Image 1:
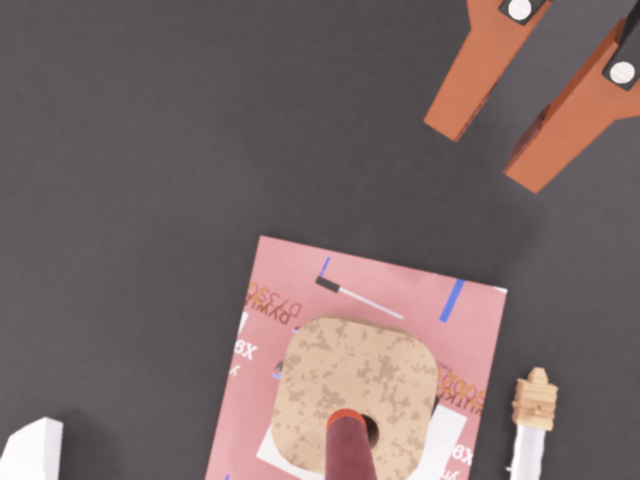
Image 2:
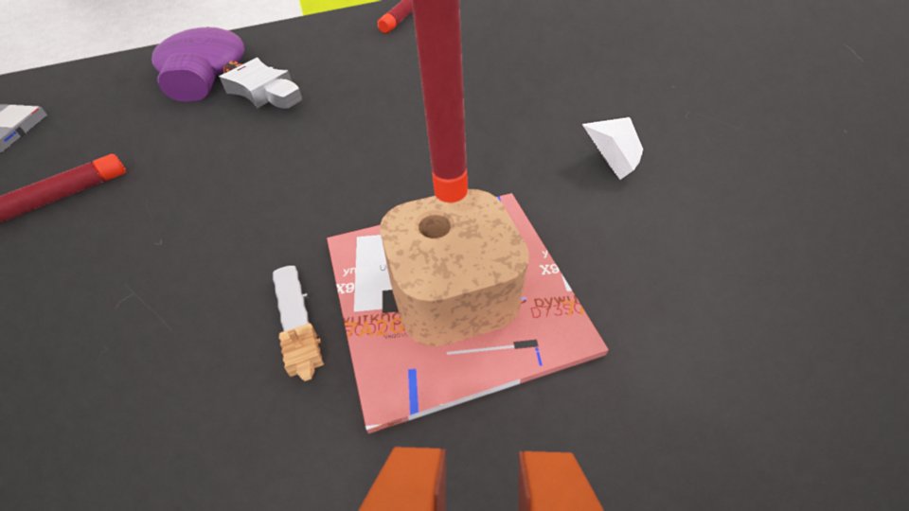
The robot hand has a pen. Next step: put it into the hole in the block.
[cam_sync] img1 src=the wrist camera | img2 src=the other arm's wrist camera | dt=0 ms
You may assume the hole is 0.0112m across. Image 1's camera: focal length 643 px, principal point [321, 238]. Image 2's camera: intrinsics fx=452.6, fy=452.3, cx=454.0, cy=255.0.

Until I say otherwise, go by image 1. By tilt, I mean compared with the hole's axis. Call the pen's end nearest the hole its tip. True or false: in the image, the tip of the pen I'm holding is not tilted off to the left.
False
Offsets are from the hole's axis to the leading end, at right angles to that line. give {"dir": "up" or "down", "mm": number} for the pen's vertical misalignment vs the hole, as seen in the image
{"dir": "up", "mm": 5.8}
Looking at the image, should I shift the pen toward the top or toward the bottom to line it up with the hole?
Shift it toward the bottom of the image.
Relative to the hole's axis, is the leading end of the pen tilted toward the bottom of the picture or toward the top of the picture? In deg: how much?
0°
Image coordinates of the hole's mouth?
[359, 434]
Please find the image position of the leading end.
[345, 427]
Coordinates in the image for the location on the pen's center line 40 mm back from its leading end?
[350, 474]
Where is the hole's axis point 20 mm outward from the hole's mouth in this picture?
[359, 453]
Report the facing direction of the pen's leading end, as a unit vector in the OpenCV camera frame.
[0.02, 0.06, 1.00]
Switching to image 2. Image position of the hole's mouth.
[434, 224]
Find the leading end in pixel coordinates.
[451, 193]
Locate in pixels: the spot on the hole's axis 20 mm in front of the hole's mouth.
[431, 178]
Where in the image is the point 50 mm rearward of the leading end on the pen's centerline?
[437, 28]
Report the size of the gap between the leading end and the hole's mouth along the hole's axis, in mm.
16.6 mm
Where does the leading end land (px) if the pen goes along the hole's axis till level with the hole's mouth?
[452, 230]
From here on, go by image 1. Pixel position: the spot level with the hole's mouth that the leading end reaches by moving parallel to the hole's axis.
[347, 413]
